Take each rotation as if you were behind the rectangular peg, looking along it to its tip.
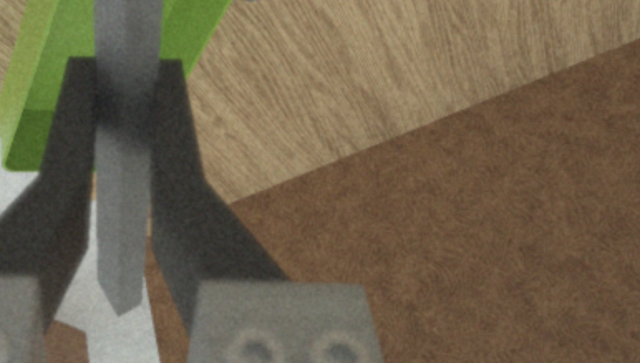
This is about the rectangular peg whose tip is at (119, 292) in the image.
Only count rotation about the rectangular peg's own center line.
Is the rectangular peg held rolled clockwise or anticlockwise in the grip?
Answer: anticlockwise
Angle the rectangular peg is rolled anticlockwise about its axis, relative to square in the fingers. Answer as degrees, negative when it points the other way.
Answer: 31
